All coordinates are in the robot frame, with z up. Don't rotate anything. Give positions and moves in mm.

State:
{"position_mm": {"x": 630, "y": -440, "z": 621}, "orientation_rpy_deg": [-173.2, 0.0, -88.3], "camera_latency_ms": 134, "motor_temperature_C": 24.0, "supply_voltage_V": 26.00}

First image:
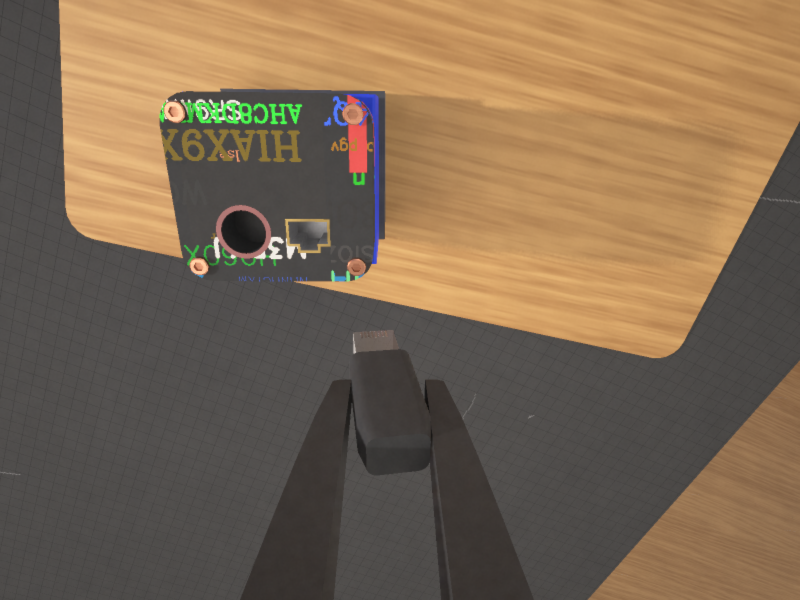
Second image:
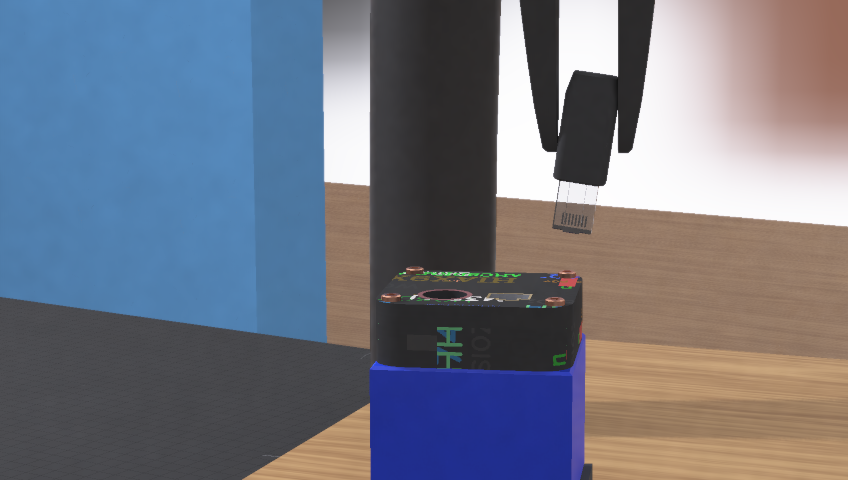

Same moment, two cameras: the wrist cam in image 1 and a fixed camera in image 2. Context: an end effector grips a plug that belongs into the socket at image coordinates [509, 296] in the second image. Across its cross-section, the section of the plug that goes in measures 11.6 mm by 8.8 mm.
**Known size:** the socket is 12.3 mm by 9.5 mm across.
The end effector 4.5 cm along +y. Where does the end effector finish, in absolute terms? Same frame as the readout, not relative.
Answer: {"x": 630, "y": -395, "z": 621}

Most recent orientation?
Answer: [-173.2, 0.0, -88.3]
